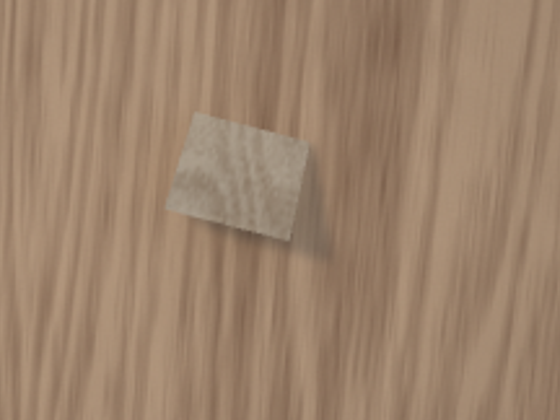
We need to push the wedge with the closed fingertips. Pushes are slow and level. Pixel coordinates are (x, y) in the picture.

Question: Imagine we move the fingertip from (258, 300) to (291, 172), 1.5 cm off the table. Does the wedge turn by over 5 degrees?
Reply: Yes
